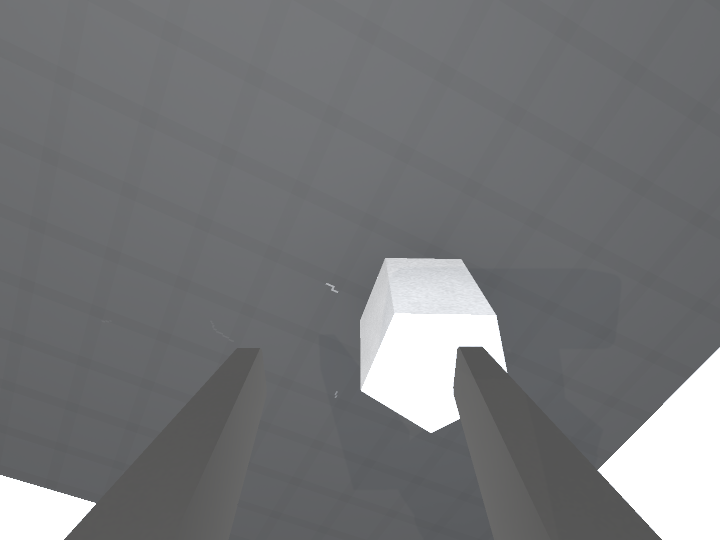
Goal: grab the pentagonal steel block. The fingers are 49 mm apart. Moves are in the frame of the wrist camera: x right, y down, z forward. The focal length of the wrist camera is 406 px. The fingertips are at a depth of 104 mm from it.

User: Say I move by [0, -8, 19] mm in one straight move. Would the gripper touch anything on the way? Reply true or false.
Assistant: true

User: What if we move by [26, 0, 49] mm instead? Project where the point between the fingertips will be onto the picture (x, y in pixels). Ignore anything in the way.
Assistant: [427, 337]

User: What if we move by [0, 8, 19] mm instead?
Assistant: [359, 380]
